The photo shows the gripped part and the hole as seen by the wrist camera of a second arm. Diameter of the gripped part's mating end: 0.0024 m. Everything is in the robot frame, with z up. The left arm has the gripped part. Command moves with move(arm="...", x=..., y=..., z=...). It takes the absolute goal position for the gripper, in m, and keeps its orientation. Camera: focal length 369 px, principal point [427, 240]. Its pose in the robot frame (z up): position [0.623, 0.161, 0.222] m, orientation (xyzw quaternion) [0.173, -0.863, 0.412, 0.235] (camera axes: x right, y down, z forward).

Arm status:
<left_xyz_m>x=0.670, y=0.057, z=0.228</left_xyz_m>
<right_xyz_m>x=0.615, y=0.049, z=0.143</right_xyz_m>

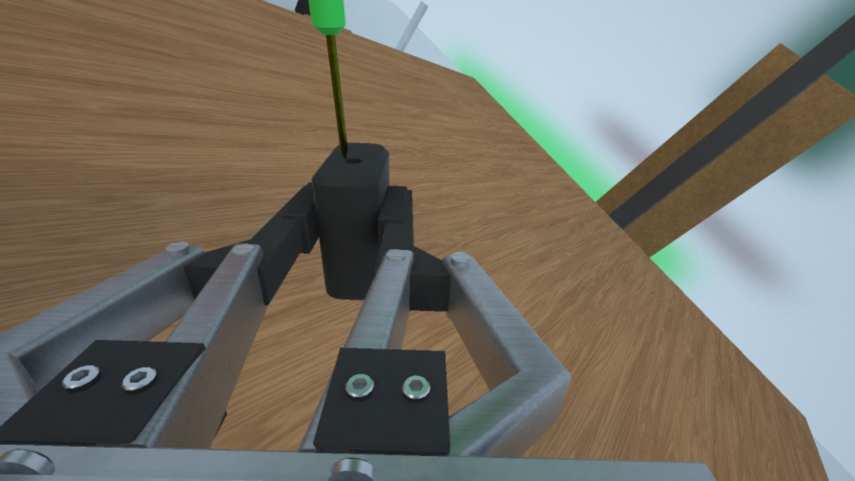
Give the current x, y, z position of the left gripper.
x=0.670, y=0.057, z=0.228

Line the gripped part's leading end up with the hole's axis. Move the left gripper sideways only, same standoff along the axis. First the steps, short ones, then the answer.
Now at x=0.670, y=0.057, z=0.228
Move by x=-0.002, y=0.000, z=0.002
x: 0.670 - 0.002 = 0.668
y: 0.057 + 0.000 = 0.057
z: 0.228 + 0.002 = 0.230
So: move(arm="left", x=0.668, y=0.057, z=0.230)

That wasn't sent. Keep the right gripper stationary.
move(arm="right", x=0.615, y=0.049, z=0.143)
